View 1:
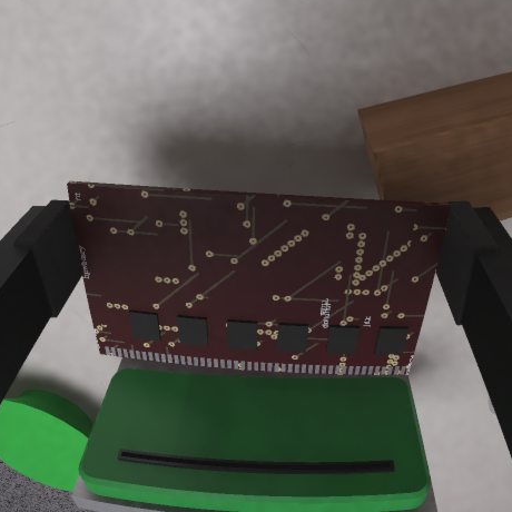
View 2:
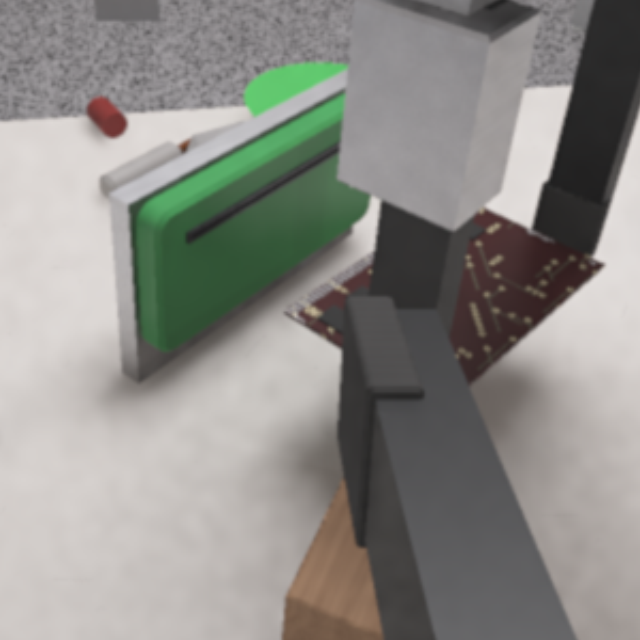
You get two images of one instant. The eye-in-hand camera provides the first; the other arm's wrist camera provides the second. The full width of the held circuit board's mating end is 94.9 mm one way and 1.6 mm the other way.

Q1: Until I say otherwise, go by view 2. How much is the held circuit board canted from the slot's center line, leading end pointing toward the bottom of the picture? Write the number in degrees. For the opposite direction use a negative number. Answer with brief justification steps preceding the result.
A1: Leading end at (378, 249)
50 mm back along its center line: (506, 318)
If it were straight, that would be at (510, 314)
The difference has a component of 4.8 px toward the bottom of the picture
At about 3.23 px/mm, that's 4.8 / 3.23 = 1.5 mm
Its rear end leans asin(1.5 / 50) = 2° that way, so its leading end points toward the top of the picture
=> -2

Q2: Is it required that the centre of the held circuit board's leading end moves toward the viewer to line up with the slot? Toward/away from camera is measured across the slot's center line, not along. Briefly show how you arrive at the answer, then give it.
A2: View 2: leading end at (378, 249), slot at (284, 182)
View 1: leading end at (251, 369), slot at (253, 465)
Let g be the gap along the axis, d the offset away from view 2's camera, and s the offset downward in view 2
s ≈ 6.6 mm
In view 2 it looks 38.7 mm out along the axis: 0.85 g + 0.52 d - 0.01 s = 38.7
In view 1 it looks 1.9 mm across the axis (right is positive): -0.68 d + 0.73 s = 1.9
Solving: g = 43.0 mm, d = 4.3 mm
=> Yes

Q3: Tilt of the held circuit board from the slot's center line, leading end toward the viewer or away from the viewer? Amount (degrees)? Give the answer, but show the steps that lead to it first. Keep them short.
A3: If it were straight, the held circuit board would be seen about 65° from end-on
It's seen about 63° from end-on
Its rear end leans 65 - 63 = 2° toward the viewer, so its leading end points away from the viewer
=> Away, 2 deg
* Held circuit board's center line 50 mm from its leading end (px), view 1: (253, 225)
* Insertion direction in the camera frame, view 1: [-0.02, 0.91, 0.41]
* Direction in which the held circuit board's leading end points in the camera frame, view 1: [-0.06, 0.91, 0.41]
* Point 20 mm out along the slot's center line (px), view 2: (328, 203)
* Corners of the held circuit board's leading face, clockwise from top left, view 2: (289, 306), (454, 197), (453, 200), (288, 310)
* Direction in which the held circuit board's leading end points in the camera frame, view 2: [-0.71, -0.43, 0.56]
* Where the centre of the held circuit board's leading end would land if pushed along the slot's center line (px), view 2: (281, 201)
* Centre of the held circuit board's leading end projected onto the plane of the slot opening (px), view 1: (257, 448)

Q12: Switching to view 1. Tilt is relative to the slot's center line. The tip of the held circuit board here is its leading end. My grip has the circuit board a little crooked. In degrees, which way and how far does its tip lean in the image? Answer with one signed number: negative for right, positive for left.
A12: 3°

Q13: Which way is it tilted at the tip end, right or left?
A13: left

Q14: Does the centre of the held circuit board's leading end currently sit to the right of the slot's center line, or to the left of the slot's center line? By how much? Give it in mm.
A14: Right, 1.9 mm

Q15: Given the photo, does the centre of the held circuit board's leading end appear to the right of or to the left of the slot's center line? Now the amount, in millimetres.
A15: Right, 1.9 mm
